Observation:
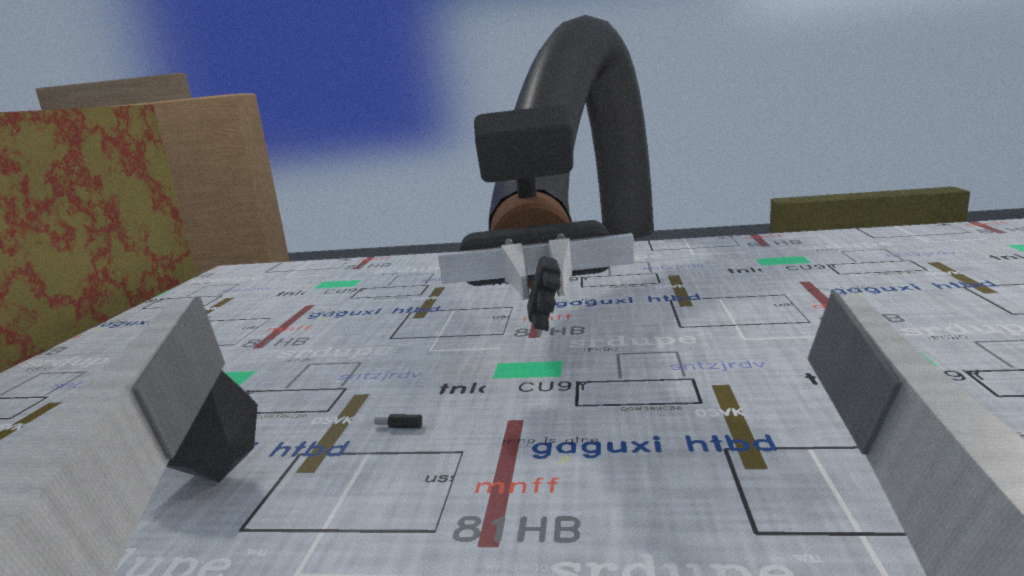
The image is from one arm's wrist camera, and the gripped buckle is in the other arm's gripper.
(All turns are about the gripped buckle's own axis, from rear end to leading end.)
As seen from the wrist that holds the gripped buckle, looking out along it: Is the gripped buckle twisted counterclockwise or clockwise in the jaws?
counterclockwise
